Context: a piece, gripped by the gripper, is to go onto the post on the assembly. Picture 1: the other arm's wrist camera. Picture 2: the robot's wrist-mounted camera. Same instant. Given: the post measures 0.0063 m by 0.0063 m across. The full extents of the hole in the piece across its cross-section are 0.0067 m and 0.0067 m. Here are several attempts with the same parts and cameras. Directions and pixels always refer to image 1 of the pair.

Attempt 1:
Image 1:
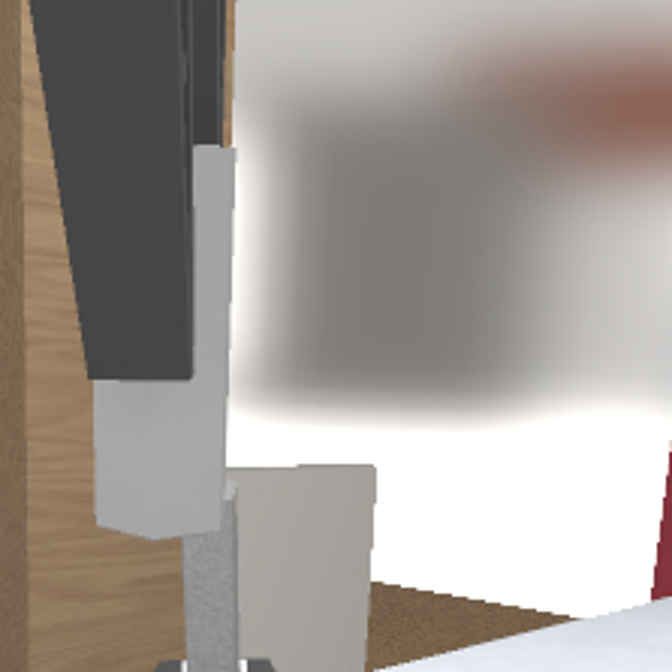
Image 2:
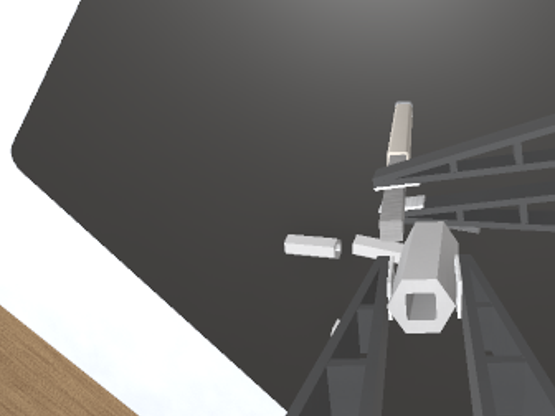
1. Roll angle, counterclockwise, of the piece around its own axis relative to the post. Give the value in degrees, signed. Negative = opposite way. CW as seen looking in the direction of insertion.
1

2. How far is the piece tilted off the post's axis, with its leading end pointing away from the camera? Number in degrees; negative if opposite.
-4

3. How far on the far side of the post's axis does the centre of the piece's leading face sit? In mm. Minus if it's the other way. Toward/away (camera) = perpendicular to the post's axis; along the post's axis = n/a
-10.3
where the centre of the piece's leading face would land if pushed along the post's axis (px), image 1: [162, 525]
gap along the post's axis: 0.7 mm

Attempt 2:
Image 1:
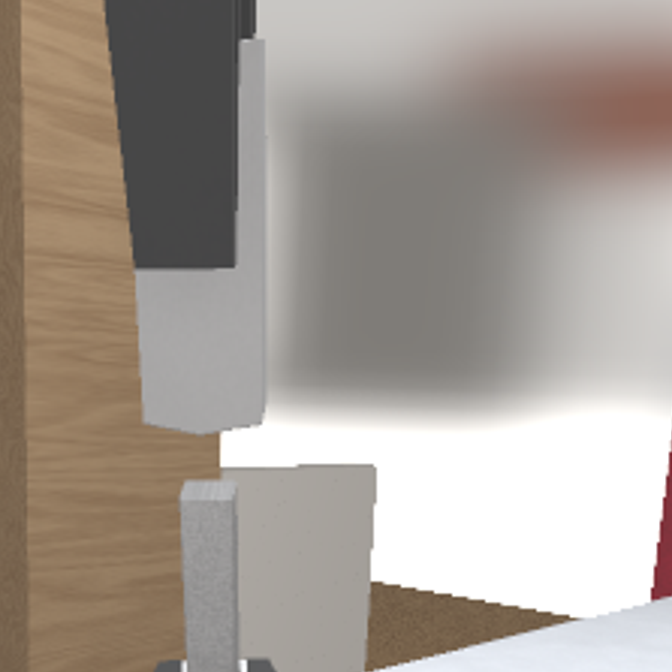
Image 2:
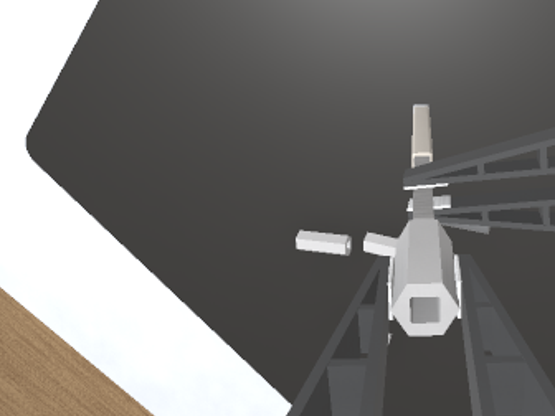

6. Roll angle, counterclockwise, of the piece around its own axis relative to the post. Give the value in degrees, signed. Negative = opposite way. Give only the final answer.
0

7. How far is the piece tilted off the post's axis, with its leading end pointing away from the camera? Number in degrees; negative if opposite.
0

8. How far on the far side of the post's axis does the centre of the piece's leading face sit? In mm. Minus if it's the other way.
0.0
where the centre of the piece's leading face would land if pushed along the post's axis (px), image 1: [208, 490]
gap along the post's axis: 9.1 mm

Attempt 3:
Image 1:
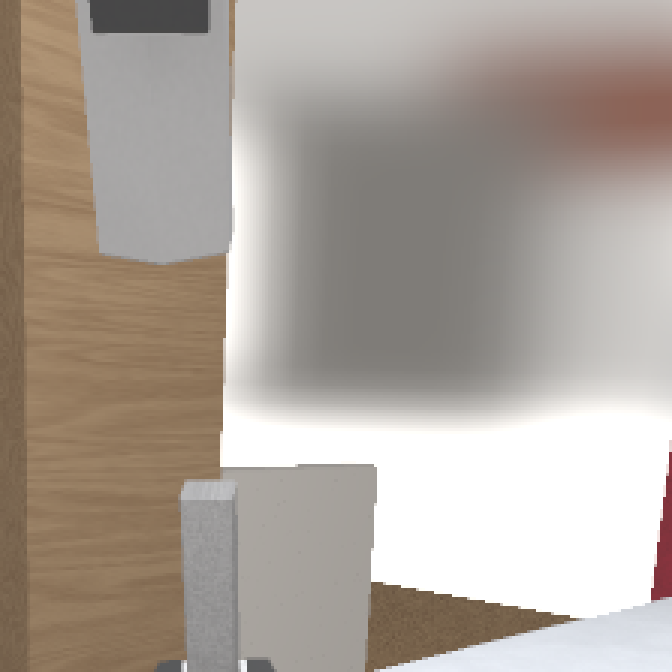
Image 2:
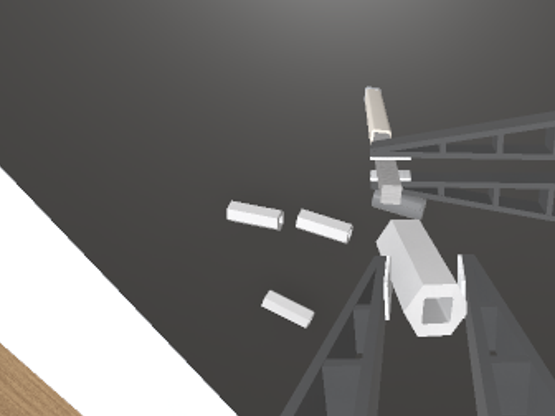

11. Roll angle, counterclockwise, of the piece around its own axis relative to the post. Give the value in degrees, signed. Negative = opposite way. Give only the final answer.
2

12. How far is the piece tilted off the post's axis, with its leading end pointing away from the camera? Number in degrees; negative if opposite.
7

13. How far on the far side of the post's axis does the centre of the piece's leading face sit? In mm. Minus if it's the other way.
-1.4
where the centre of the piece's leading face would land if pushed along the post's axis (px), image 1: [179, 495]
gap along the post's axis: 28.0 mm

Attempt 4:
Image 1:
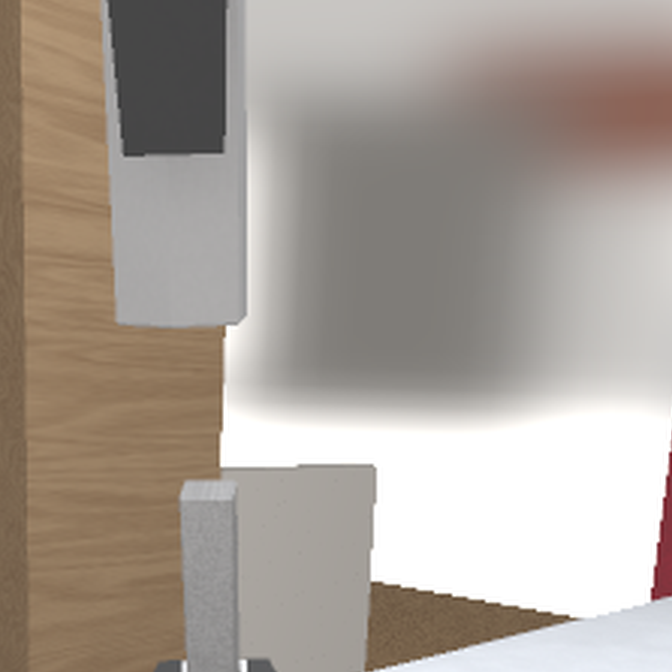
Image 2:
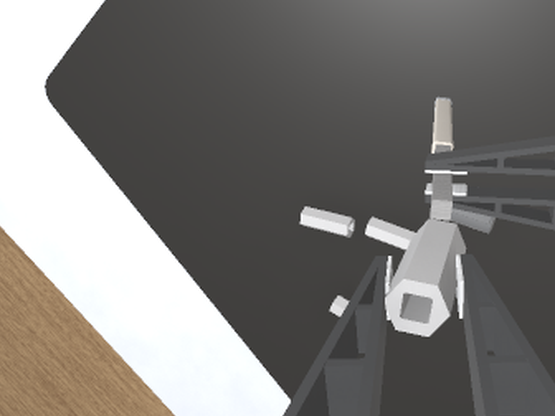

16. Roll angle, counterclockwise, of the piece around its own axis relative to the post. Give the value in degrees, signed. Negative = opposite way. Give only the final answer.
-2

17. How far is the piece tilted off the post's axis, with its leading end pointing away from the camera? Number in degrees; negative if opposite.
-7

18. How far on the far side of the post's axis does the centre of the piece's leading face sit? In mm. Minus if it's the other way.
0.5
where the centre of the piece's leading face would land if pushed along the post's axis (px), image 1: [189, 489]
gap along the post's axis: 19.5 mm

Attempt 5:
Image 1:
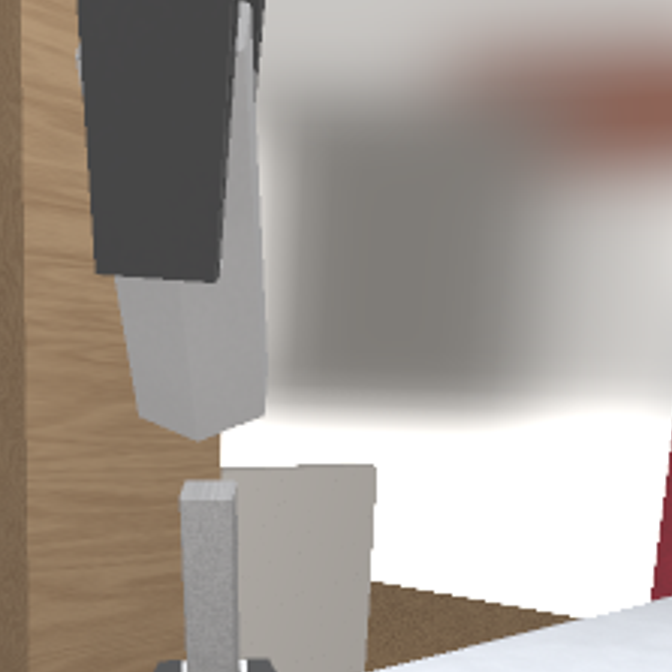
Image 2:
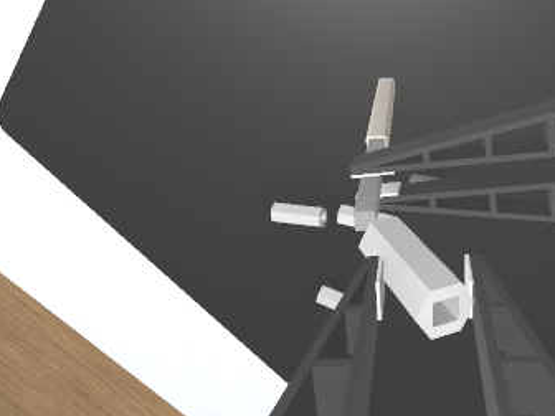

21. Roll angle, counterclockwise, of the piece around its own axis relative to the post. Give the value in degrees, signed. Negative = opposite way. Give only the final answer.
0

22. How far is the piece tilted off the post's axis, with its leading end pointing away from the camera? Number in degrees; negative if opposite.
24

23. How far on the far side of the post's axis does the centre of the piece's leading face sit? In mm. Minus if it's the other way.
-6.4
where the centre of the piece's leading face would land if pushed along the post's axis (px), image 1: [208, 510]
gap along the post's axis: 13.4 mm
